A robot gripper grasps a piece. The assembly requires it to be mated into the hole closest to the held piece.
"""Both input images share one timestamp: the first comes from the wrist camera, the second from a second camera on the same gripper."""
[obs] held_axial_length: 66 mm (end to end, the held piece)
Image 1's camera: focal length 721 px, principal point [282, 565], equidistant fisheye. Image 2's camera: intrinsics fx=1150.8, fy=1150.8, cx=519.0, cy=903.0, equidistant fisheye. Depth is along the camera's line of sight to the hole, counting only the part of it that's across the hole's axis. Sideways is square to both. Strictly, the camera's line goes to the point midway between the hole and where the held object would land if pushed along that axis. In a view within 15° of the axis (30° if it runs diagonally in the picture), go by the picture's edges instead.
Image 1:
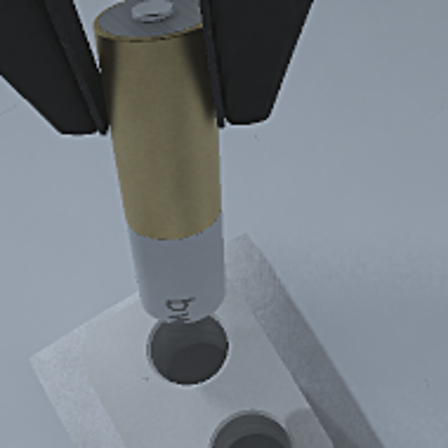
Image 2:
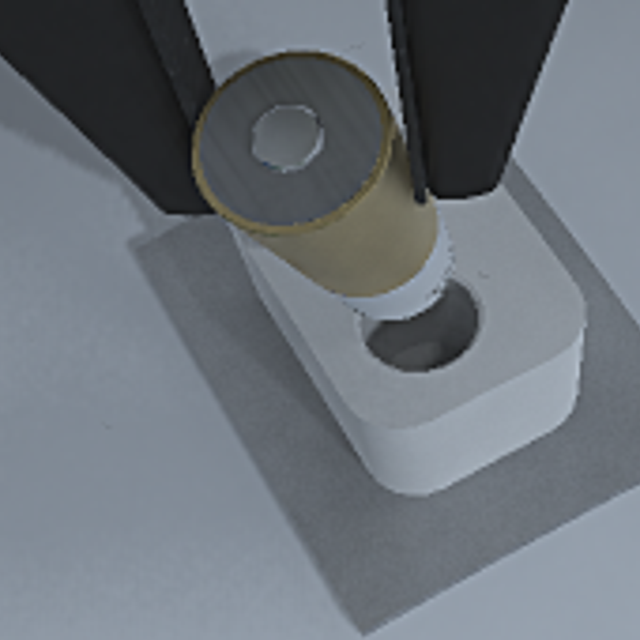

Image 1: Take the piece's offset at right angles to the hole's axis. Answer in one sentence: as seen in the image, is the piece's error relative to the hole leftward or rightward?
Its error is rightward.
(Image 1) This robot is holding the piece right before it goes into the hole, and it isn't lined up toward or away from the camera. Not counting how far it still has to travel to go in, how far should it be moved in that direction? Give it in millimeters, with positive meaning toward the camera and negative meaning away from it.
+3.3 mm
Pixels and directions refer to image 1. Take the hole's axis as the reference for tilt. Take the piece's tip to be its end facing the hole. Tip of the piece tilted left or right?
Left
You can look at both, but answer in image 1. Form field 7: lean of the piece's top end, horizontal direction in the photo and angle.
Right, 9°
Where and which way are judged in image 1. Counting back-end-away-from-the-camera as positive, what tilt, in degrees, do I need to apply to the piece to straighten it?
-20 degrees
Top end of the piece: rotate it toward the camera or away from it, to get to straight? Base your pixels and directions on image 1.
Toward
